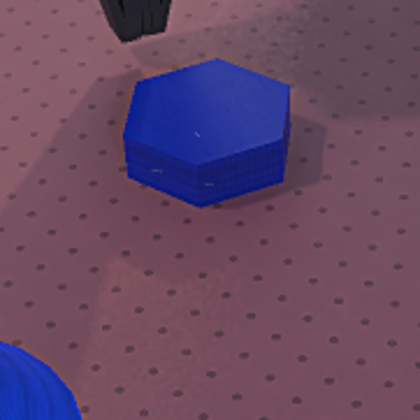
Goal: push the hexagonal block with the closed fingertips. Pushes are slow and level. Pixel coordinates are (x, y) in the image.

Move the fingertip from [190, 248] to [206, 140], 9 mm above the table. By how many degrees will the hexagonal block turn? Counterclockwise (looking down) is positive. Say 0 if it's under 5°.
0
